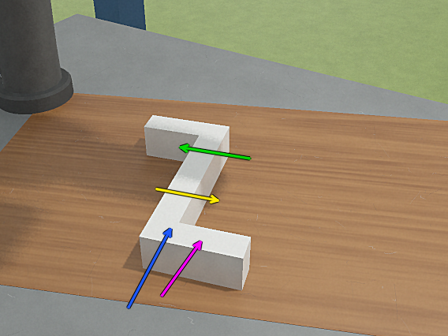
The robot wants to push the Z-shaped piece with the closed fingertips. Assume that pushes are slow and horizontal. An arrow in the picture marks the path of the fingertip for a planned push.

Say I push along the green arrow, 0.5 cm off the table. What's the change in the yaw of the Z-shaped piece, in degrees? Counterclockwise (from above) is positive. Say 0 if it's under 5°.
26
